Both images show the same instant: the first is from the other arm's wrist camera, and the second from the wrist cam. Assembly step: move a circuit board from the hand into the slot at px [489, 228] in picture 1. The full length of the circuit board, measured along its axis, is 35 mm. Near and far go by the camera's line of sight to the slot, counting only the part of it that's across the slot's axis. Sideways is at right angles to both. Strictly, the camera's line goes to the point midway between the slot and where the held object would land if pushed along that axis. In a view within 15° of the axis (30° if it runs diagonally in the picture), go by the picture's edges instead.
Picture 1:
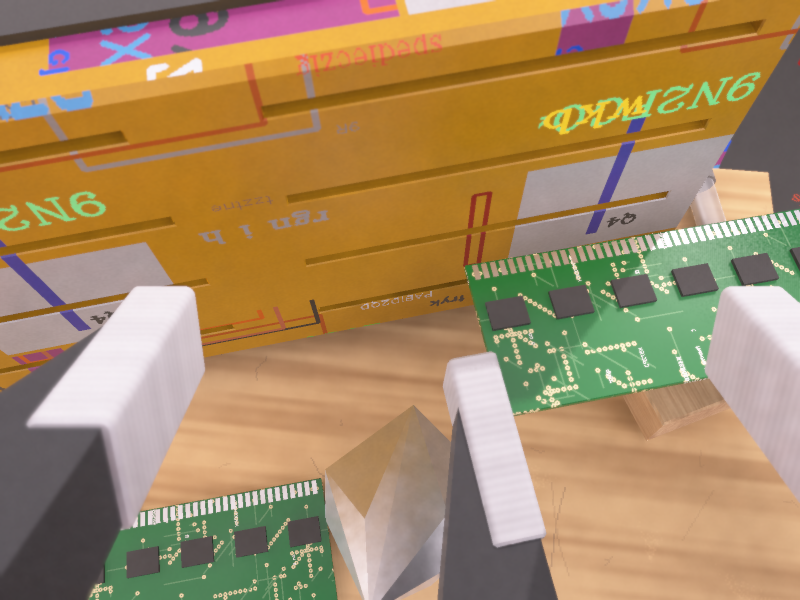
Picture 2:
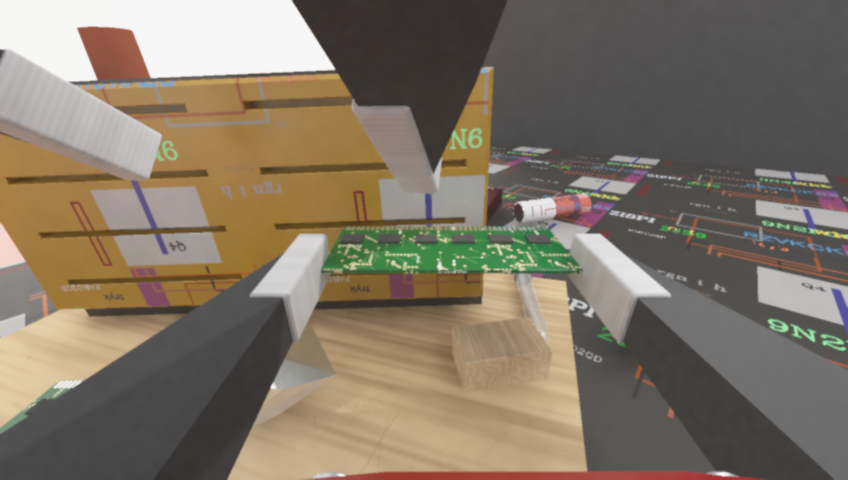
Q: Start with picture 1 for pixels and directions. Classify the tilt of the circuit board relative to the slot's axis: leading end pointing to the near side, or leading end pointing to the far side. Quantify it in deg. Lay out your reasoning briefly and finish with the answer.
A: If it were straight, the circuit board would be seen about 66° from end-on
It's seen about 66° from end-on
Its back end leans 66 - 66 = 0°
So: 0 degrees

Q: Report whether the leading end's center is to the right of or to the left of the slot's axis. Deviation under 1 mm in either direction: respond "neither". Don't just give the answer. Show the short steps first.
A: Leading end at [645, 236], slot at [489, 228]
Gap along the axis ≈ 10.0 mm
Pushed straight in, it lands at [630, 199]
Its miss has a component of 142.2 px right
Scale that way ≈ 4.48 px/mm
Offset = 142.2 / 4.48 = 31.7 mm
So: Right

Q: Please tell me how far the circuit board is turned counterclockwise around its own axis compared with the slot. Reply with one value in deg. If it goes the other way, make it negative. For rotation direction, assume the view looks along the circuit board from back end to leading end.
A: -2
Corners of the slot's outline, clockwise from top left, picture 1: [308, 259], [666, 191], [662, 199], [309, 265]
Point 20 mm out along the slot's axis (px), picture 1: [513, 305]
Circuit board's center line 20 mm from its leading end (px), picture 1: [677, 315]
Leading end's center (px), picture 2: [445, 228]
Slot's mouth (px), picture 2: [369, 223]
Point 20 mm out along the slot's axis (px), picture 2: [361, 243]
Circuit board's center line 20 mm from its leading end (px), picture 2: [448, 250]
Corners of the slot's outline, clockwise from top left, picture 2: [275, 224], [463, 217], [463, 223], [277, 230]
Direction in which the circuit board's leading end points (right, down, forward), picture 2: [0.00, -0.44, 0.90]
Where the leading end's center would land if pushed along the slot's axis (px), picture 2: [444, 219]
